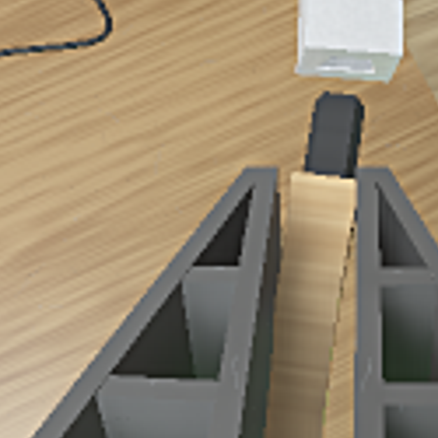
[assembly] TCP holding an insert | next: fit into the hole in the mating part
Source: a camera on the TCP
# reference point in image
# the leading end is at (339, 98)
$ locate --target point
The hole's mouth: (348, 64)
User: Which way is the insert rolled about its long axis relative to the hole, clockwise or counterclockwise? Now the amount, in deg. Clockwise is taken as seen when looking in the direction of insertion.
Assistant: Unclear from this view: somewhere between 8.0° clockwise and 24.0° counterclockwise. A closer look or another angle would help.
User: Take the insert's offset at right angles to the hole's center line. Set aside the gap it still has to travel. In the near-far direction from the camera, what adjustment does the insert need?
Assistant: Move it nearer the camera.
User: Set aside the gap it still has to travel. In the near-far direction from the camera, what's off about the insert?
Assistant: It's too far from the camera.
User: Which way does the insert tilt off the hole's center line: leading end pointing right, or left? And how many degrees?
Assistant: 7.3° right
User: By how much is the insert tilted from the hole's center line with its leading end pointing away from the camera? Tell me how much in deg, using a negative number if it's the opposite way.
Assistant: 3.4
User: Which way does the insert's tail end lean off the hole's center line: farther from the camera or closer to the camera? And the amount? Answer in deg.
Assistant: 3.4° closer
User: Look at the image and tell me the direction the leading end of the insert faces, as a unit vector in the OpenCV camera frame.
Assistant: [0.13, -0.86, 0.50]
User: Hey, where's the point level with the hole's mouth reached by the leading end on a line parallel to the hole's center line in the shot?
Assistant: (340, 80)
